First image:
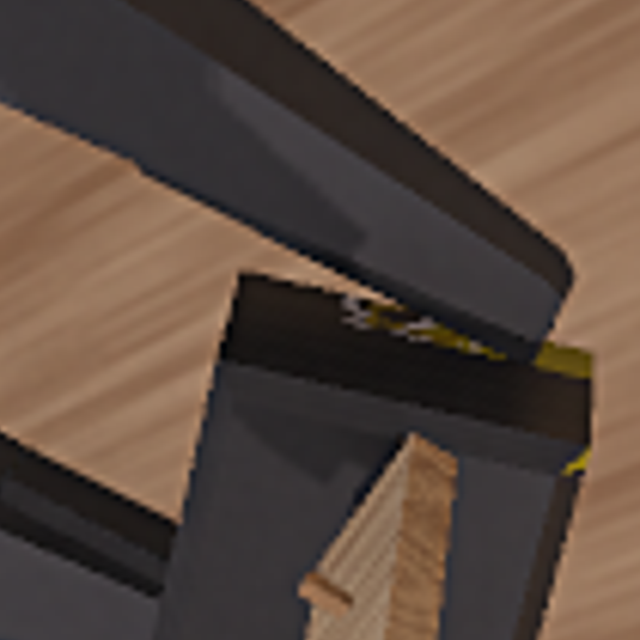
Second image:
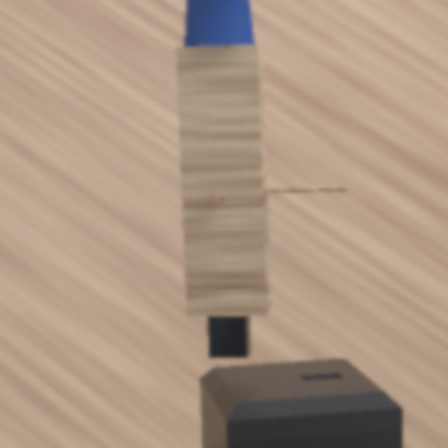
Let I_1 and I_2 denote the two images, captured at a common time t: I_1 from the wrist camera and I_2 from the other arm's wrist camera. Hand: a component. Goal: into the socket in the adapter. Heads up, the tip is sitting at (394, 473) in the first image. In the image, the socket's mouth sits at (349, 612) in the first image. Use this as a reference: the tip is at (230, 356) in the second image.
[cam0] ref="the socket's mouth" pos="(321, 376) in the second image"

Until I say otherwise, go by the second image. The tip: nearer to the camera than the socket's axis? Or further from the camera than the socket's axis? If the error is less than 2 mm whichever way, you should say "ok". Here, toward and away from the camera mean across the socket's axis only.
ok
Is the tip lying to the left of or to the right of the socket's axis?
left
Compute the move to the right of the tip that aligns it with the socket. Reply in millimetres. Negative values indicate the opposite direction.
10.5
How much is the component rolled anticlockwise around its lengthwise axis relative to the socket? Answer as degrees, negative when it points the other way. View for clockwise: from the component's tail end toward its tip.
-20
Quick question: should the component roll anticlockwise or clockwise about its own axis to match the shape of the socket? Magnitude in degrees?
20 degrees anticlockwise
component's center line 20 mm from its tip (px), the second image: (224, 183)
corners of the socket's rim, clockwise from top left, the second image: (299, 375), (338, 373), (344, 377), (303, 380)
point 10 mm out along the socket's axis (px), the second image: (319, 292)
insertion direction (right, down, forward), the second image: [0.03, 0.99, 0.13]
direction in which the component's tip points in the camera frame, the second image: [0.03, 0.99, 0.13]
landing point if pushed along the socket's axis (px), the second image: (231, 382)
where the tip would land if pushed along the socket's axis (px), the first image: (397, 452)
